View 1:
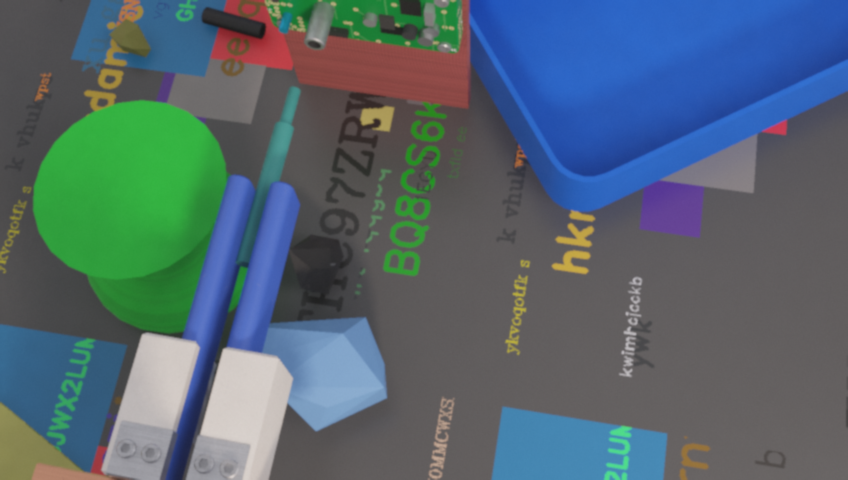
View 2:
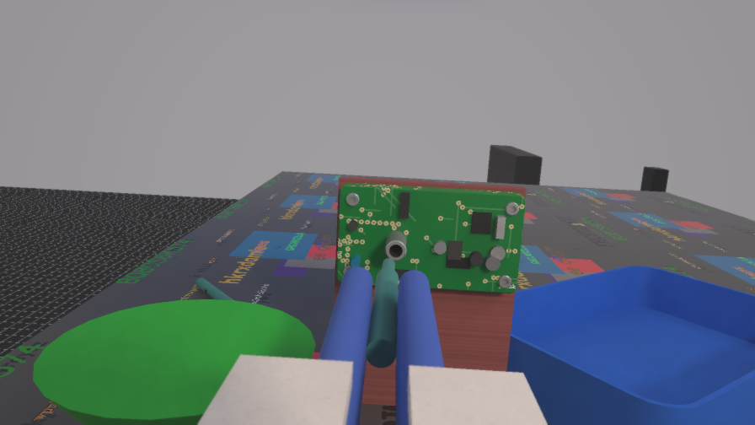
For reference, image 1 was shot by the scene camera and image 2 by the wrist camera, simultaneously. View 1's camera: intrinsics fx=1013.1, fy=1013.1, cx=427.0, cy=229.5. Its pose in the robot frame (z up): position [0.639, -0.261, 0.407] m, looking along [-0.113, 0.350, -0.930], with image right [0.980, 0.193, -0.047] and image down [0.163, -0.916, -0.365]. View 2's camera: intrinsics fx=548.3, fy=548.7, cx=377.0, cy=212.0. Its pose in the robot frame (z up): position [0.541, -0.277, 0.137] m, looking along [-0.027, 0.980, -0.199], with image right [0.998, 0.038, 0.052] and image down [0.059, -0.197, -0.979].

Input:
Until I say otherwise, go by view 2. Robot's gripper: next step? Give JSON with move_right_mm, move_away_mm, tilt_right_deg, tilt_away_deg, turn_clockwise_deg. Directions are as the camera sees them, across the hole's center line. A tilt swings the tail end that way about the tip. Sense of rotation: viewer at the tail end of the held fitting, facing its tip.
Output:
{"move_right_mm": 2.4, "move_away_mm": 0.7, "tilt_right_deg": 0, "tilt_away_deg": 0, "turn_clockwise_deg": 0}

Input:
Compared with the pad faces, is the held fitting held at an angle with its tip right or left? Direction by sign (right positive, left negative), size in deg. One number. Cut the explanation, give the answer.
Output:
+1
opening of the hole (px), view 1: [314, 44]
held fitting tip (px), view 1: [294, 89]
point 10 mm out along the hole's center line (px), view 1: [308, 67]
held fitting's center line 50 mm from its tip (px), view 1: [259, 213]
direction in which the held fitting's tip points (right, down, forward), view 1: [0.20, -0.92, 0.35]
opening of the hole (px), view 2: [395, 251]
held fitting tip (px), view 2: [388, 264]
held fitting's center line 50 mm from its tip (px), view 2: [383, 319]
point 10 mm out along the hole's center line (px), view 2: [395, 258]
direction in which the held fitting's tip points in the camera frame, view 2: [0.05, -0.20, 0.98]
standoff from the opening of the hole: 20 mm
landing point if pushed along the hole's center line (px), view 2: [389, 249]
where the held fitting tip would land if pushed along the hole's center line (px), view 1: [307, 43]
